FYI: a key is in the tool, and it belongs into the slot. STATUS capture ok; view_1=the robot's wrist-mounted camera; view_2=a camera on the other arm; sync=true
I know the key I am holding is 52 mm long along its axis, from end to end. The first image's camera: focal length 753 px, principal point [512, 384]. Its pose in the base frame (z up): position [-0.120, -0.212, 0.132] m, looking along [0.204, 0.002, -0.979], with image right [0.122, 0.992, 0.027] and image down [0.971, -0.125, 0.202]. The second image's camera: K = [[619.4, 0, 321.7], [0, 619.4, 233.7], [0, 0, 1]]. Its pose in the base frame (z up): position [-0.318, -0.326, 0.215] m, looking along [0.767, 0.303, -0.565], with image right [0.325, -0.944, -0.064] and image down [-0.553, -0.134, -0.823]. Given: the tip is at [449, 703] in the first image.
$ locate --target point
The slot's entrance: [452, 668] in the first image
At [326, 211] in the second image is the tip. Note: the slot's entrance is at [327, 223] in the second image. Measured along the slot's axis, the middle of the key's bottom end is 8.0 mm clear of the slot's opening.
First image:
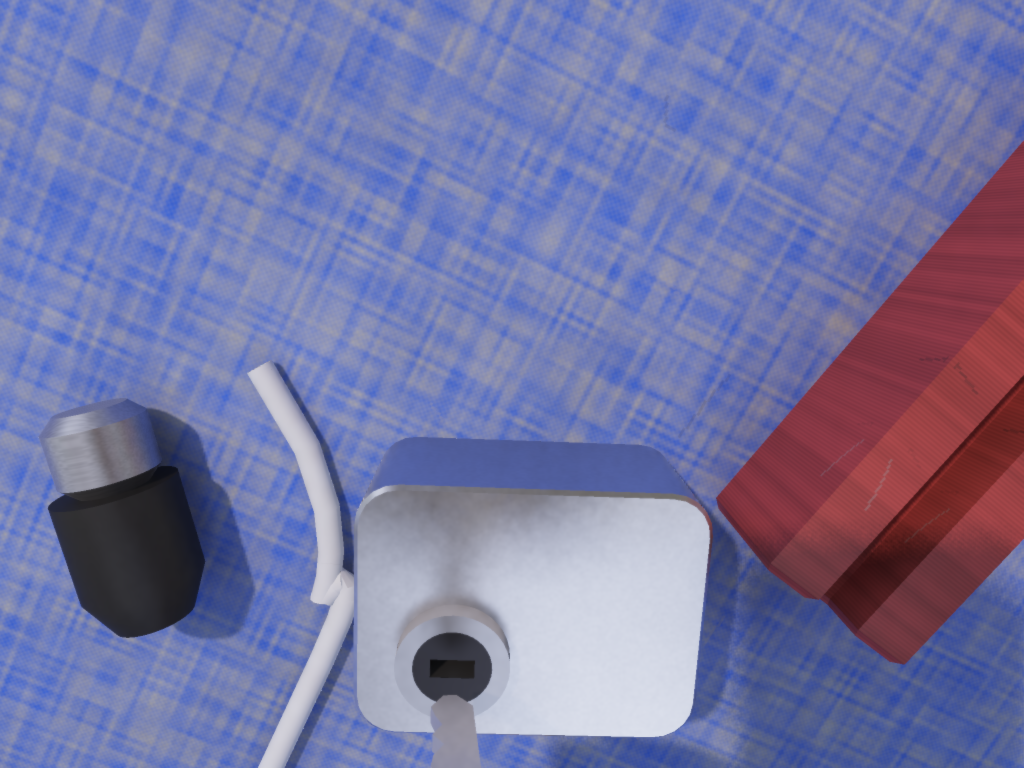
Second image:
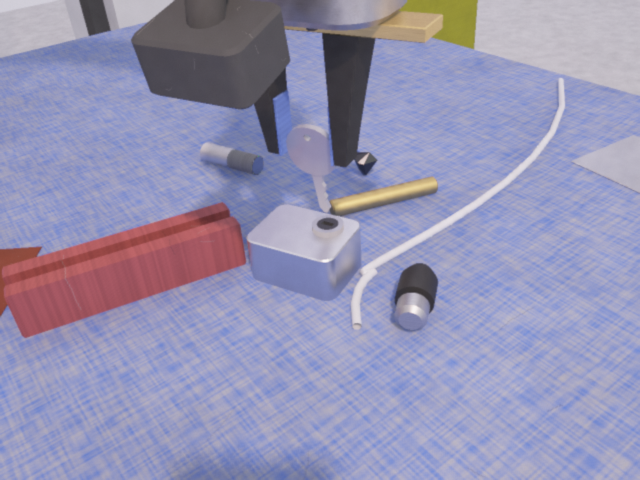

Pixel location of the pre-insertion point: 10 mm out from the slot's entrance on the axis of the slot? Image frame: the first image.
[448, 710]
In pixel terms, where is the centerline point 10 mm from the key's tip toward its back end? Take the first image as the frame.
[452, 743]
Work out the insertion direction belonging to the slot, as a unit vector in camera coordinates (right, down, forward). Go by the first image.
[-0.03, -0.20, 0.98]
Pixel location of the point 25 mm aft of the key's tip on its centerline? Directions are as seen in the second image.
[317, 172]
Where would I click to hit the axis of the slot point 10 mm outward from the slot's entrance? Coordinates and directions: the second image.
[326, 208]
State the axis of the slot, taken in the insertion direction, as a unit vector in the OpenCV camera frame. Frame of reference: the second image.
[0.06, 0.82, 0.57]
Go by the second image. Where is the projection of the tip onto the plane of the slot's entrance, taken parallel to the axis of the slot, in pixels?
[327, 223]
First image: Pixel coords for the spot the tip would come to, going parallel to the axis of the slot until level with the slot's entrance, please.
[452, 670]
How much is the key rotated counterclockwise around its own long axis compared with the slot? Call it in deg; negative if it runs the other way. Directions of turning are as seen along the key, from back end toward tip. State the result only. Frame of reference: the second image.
0.0
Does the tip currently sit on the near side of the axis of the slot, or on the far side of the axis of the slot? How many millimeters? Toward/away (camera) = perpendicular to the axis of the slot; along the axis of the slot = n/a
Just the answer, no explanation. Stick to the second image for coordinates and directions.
0.2 mm to the far side
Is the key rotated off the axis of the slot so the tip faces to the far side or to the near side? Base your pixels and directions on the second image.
Far side
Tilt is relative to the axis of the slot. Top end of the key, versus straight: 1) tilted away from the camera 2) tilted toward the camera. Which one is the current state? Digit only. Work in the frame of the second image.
2
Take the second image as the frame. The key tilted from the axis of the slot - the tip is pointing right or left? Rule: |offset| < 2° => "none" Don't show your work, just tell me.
Right
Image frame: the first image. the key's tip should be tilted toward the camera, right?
yes
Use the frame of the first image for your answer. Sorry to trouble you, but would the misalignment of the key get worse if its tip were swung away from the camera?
Yes
